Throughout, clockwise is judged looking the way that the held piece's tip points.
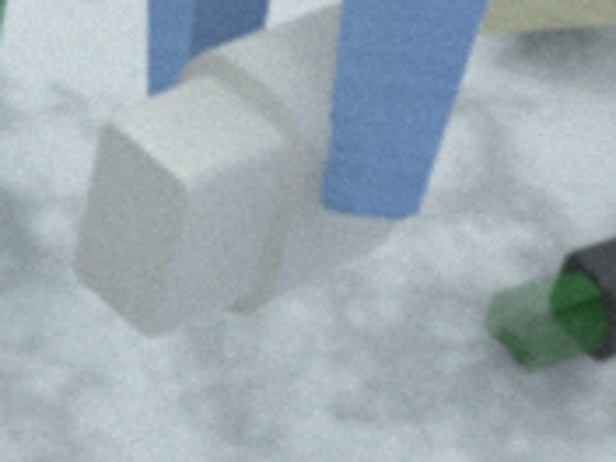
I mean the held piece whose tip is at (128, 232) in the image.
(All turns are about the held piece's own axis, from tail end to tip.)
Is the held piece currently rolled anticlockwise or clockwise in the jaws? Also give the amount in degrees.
Anticlockwise, 31°
